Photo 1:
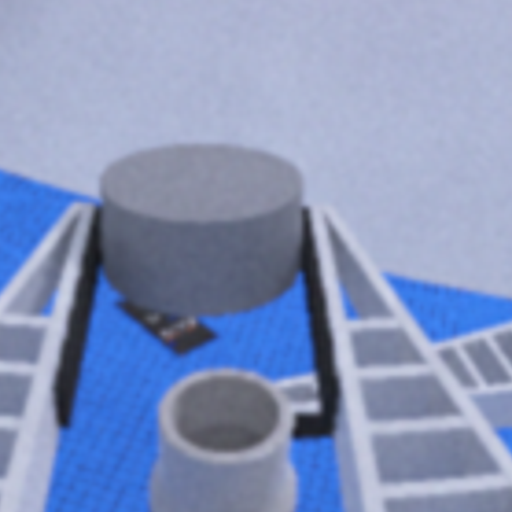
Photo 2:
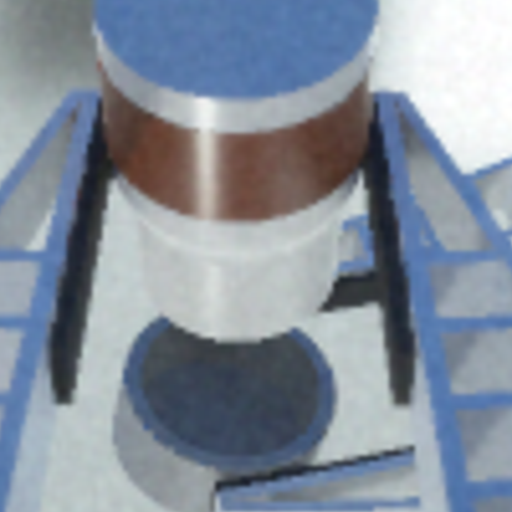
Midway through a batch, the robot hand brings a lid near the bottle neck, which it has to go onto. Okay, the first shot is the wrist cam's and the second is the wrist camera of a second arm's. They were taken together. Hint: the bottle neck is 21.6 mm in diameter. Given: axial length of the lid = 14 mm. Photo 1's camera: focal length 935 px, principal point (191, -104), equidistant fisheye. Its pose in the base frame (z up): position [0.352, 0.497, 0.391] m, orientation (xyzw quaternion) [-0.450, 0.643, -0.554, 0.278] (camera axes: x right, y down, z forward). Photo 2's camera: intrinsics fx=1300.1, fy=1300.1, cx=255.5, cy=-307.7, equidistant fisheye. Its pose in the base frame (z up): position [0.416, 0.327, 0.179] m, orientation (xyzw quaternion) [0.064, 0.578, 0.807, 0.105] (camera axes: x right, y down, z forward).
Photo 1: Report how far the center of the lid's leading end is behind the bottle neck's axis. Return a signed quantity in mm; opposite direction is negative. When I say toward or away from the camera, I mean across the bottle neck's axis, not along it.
0
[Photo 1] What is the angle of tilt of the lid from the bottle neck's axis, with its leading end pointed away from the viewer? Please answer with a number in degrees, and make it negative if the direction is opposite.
-11
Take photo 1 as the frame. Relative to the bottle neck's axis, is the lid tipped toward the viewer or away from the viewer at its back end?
away
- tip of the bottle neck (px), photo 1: (225, 412)
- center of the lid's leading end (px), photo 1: (201, 268)
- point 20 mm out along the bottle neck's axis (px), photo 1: (227, 324)
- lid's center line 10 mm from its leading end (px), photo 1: (201, 205)
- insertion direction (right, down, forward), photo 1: [0.00, 0.96, 0.28]
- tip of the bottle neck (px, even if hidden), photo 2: (238, 264)
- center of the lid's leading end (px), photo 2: (231, 381)
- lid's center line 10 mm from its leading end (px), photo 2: (219, 421)
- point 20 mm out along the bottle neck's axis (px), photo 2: (239, 360)
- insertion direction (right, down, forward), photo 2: [0.00, -0.89, -0.46]
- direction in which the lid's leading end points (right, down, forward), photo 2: [0.18, -0.89, -0.42]
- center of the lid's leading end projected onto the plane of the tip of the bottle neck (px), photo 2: (229, 238)
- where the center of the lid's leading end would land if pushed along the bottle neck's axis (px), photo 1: (201, 412)
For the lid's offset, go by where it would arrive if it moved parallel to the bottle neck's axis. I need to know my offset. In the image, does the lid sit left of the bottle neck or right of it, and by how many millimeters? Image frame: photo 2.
Left of it, 1 mm
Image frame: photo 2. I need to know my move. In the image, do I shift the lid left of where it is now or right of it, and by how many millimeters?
Right of it, 1 mm
